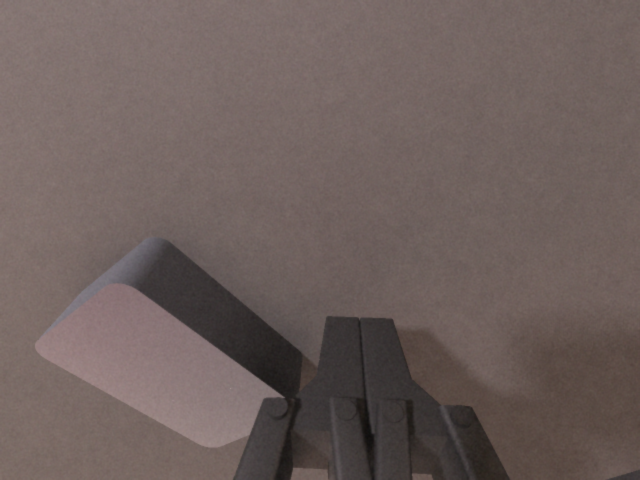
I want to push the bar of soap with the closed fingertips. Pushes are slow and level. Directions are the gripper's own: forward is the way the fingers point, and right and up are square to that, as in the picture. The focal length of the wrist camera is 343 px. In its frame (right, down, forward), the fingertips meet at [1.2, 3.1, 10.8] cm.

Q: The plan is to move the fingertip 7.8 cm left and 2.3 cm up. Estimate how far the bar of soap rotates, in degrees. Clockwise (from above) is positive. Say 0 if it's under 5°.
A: -24
